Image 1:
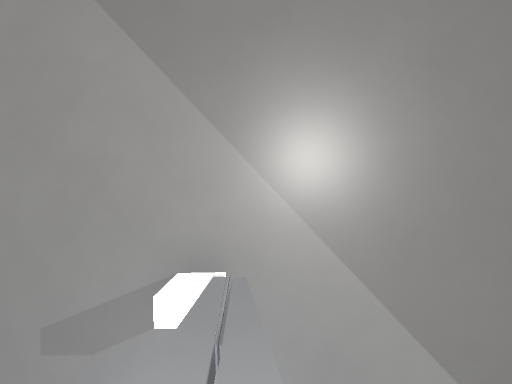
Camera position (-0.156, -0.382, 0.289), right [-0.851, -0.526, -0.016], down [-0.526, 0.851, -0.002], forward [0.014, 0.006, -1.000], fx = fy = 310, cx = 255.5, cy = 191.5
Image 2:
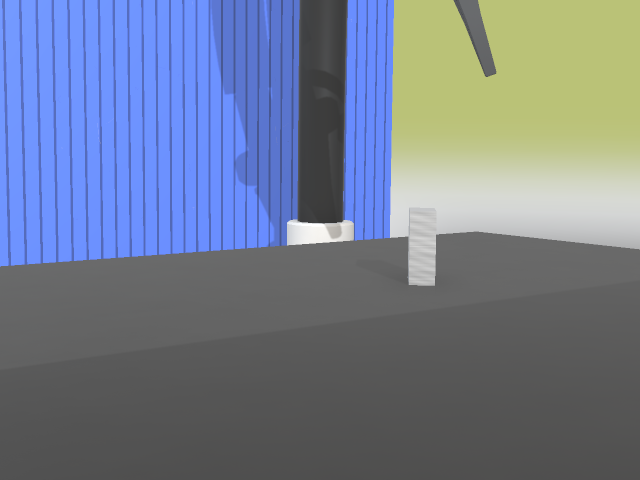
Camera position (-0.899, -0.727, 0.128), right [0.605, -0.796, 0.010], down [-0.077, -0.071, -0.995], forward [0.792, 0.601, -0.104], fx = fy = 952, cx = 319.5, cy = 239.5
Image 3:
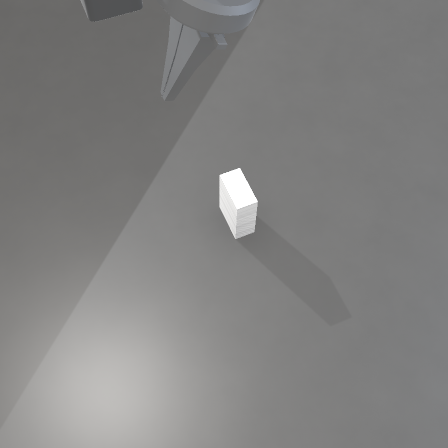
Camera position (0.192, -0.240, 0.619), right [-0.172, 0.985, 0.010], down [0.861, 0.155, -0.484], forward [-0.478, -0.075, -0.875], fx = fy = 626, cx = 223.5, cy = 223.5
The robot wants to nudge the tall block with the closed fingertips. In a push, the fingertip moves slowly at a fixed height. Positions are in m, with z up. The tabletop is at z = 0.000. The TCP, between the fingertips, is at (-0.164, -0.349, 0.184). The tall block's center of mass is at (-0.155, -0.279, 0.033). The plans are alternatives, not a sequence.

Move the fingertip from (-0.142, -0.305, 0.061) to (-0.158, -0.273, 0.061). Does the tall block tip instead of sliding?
Yes.

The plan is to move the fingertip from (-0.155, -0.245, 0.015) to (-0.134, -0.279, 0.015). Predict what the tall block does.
It slides, and turns clockwise by about 50° (seen from above).

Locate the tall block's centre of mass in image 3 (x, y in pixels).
(237, 204)
